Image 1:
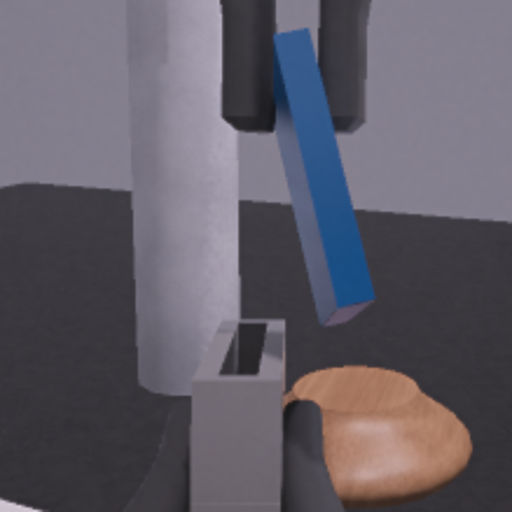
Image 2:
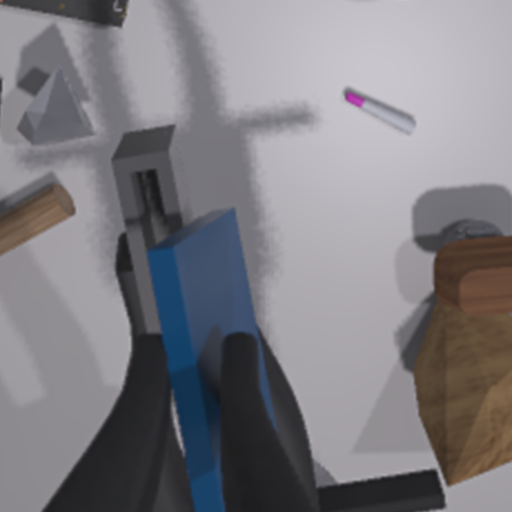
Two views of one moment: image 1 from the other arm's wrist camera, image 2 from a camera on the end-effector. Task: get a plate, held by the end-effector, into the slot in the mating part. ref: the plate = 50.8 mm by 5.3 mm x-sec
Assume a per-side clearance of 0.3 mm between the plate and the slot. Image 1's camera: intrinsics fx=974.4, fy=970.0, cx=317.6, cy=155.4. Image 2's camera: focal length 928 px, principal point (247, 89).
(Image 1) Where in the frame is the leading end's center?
(343, 316)
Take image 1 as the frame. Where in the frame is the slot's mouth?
(246, 345)
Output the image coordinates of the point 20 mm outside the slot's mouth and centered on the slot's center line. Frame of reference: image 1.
(248, 227)
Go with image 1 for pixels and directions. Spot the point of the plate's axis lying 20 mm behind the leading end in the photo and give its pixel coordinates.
(315, 196)
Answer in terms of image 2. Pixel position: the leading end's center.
(245, 324)
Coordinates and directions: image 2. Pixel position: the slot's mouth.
(165, 280)
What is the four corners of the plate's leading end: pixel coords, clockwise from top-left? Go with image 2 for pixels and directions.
(211, 210), (234, 206), (278, 439), (255, 441)
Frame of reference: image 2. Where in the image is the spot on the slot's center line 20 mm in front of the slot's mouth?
(157, 321)
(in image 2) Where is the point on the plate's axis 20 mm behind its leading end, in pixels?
(219, 355)
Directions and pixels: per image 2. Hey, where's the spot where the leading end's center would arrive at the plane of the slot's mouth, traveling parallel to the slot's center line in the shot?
(245, 311)
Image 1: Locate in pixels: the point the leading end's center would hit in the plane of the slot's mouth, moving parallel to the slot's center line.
(343, 356)
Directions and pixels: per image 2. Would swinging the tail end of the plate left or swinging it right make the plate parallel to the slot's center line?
Right
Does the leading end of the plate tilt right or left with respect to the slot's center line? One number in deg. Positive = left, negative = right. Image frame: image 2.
-16
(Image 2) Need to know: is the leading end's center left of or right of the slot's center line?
Right
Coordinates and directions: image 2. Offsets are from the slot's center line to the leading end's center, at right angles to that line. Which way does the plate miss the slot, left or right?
right
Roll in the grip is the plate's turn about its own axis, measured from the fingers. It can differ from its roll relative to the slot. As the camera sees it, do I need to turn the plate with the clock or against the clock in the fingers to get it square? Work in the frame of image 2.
with
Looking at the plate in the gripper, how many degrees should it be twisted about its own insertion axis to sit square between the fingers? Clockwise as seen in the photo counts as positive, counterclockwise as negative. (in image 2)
11°
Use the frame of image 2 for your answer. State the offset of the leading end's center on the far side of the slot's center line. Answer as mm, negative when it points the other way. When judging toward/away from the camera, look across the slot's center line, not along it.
5.8
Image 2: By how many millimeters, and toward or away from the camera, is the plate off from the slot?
5.8 mm away from the camera.
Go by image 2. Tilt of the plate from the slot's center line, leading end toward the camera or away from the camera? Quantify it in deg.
Away, 8°
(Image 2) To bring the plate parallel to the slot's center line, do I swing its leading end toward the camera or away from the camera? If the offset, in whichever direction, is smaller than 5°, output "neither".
Toward
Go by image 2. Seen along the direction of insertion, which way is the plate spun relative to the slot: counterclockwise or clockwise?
It's spun counterclockwise.
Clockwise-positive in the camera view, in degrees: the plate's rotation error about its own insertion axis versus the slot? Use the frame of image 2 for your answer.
-2°
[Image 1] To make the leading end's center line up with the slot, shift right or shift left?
Left
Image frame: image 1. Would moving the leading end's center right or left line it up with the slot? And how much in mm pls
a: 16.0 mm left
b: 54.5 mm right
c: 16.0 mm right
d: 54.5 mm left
a
